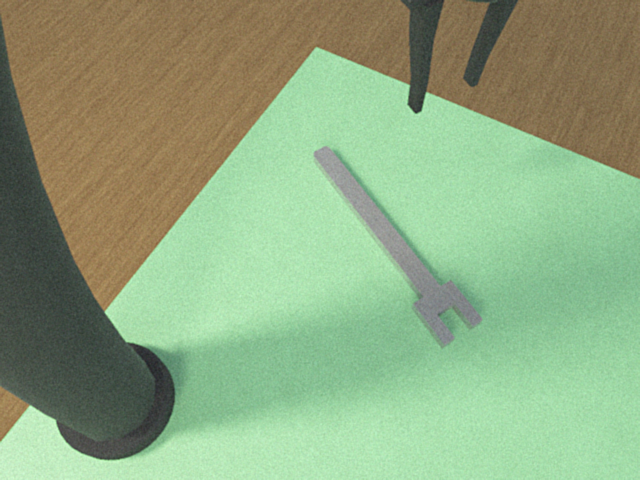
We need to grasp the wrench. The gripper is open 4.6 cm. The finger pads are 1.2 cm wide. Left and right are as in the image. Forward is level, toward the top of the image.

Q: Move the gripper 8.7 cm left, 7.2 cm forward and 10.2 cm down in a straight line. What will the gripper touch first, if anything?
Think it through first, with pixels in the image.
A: Path of the gripper's tip: [442, 94] to [327, 111]
Height above the table: 13.7 cm to 3.5 cm
Nothing is in the way.
Answer: Nothing
